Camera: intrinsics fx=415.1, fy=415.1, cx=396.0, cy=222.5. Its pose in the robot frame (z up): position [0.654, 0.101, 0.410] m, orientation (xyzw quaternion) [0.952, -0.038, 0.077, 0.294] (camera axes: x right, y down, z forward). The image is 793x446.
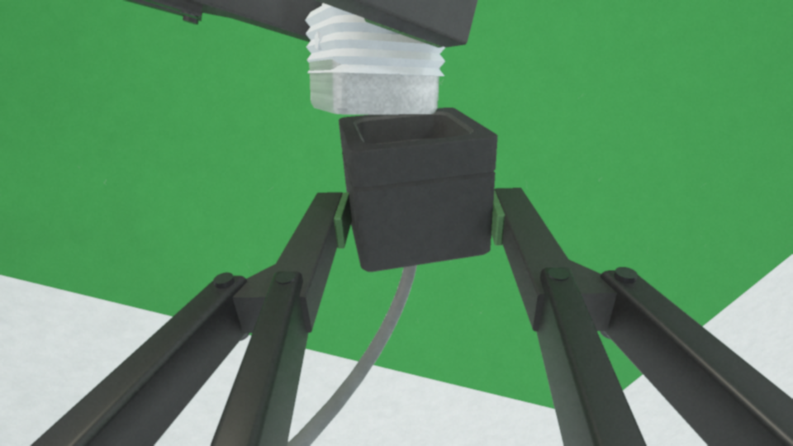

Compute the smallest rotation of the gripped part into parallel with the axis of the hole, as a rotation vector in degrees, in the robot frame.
[8, 1, 6]

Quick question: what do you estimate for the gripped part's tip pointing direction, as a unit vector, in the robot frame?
[-0.10, -0.96, 0.25]

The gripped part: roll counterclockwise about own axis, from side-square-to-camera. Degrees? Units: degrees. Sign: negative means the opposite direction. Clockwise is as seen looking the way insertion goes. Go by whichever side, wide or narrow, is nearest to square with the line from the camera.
+21

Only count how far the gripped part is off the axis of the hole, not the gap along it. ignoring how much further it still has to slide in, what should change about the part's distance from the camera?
make it farther

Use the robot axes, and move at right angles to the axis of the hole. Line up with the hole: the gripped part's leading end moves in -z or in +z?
-z

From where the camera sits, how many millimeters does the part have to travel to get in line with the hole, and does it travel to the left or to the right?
11.6 mm, to the right

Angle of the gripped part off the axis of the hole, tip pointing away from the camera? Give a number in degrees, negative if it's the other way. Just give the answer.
-8

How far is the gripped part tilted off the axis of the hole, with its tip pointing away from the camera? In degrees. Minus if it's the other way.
-8

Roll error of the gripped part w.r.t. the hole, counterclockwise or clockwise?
counterclockwise

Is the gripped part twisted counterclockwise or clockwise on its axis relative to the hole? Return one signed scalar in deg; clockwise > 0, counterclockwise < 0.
-13

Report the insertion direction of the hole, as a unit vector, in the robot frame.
[0.00, -0.99, 0.13]

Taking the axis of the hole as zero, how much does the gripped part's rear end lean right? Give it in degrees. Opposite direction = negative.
+4

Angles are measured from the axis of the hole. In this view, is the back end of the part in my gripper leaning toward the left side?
No
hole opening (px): (410, 125)
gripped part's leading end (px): (371, 110)
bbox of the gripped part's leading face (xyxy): [311, 107, 438, 114]
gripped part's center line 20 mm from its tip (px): (372, 34)
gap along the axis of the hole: 9.1 mm
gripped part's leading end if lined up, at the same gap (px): (409, 97)
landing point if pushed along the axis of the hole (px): (373, 141)
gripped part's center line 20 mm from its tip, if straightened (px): (365, 34)
